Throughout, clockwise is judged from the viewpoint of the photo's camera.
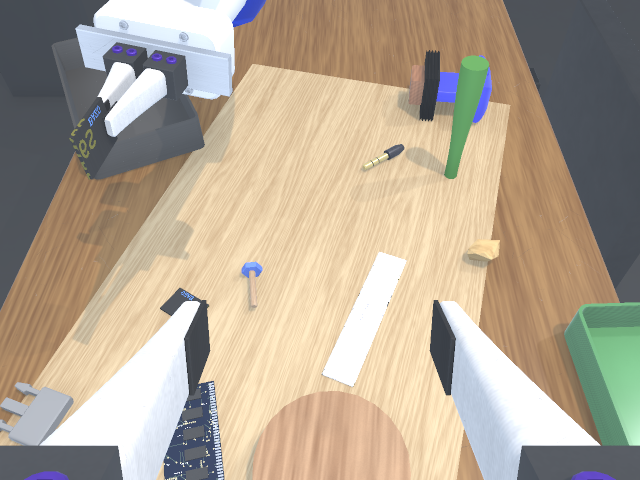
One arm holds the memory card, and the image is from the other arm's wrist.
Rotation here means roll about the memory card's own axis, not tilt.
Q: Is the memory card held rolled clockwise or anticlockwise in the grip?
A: anticlockwise
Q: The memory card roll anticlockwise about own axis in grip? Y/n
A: yes
